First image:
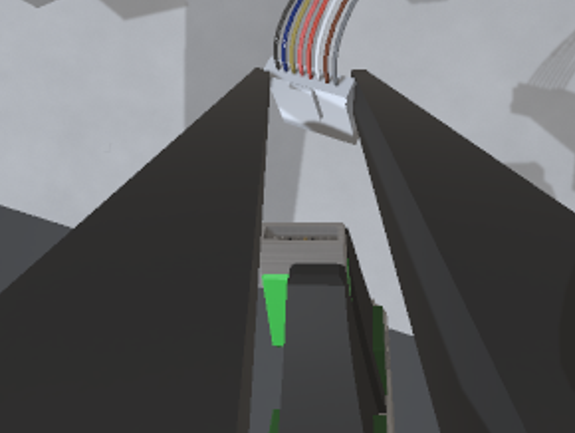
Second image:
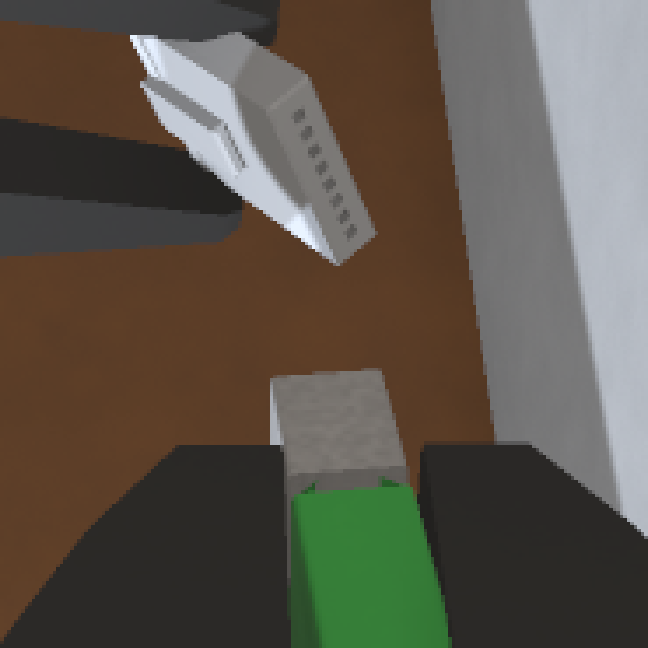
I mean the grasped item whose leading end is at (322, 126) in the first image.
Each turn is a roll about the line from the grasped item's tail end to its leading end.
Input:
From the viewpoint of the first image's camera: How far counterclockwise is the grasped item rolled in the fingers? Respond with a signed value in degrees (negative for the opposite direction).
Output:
-25
